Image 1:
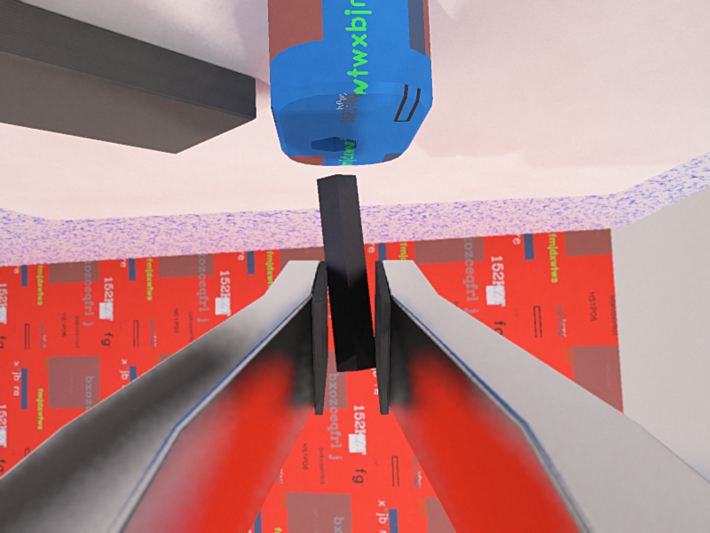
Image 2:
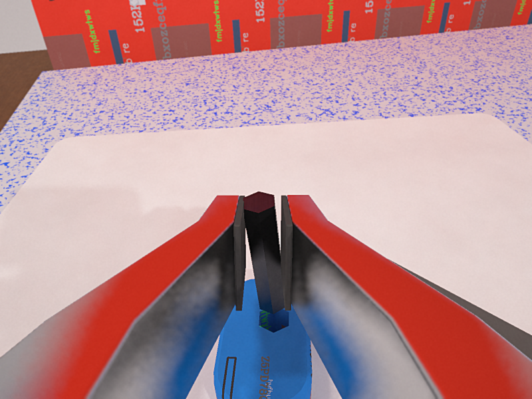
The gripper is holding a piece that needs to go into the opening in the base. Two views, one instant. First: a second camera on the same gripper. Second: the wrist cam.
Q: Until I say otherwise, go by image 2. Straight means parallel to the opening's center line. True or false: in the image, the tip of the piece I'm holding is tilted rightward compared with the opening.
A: True
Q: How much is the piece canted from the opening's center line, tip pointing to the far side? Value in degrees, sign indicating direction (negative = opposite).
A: +1
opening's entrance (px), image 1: (334, 144)
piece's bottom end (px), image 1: (336, 179)
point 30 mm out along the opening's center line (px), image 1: (339, 280)
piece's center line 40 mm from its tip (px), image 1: (356, 362)
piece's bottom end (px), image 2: (272, 301)
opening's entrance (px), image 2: (274, 318)
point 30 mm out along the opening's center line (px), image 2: (271, 252)
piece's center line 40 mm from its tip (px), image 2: (259, 205)
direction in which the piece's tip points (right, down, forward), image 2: [0.10, 0.81, 0.58]
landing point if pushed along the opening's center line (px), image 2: (273, 317)
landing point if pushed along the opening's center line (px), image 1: (335, 145)
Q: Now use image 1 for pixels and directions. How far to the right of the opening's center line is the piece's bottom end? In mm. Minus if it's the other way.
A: +0.2
